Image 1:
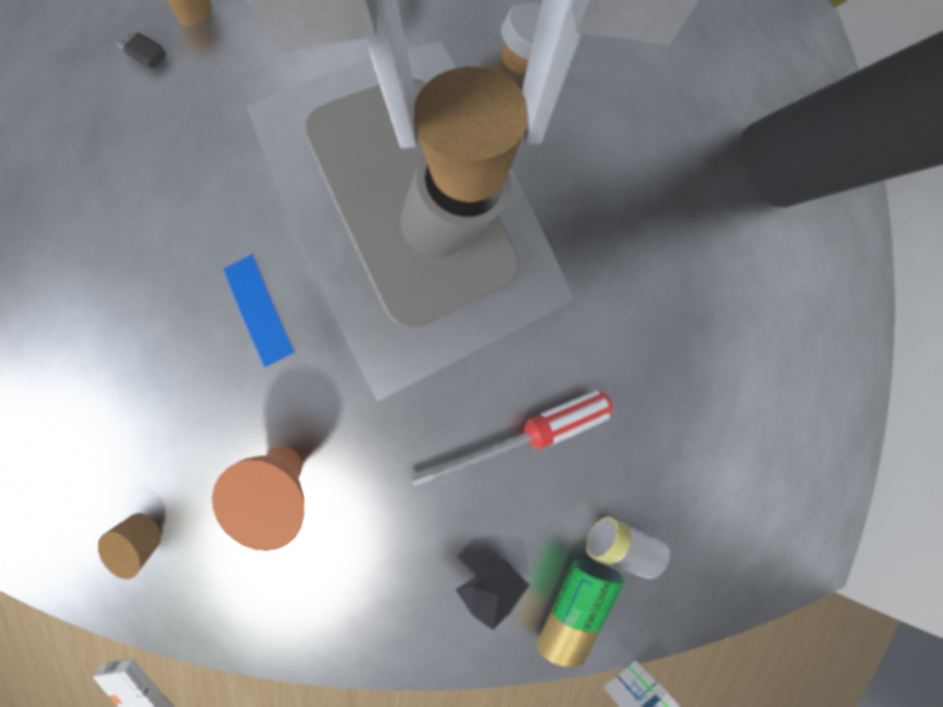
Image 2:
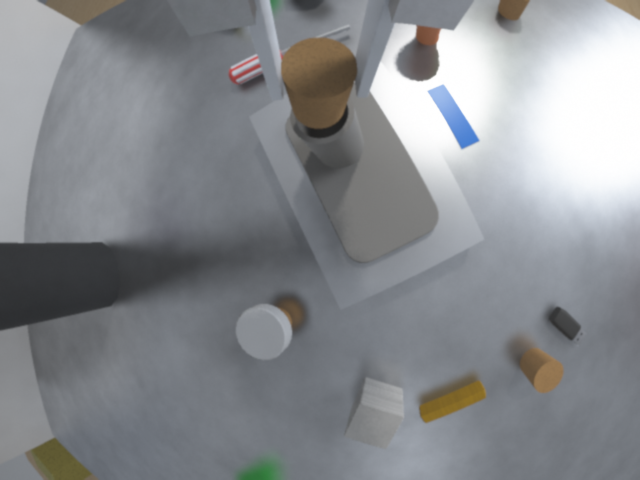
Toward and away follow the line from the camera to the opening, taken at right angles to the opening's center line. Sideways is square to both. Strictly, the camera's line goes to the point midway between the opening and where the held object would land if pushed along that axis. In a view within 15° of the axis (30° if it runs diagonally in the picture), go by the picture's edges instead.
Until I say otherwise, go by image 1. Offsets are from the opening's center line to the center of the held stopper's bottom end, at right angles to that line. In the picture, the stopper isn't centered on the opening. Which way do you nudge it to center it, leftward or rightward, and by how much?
Rightward, 1 mm

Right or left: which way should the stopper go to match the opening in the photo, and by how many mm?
Right, 1 mm

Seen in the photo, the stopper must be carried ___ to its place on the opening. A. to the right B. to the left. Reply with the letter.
A

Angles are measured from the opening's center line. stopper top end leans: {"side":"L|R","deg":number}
{"side":"L","deg":12}
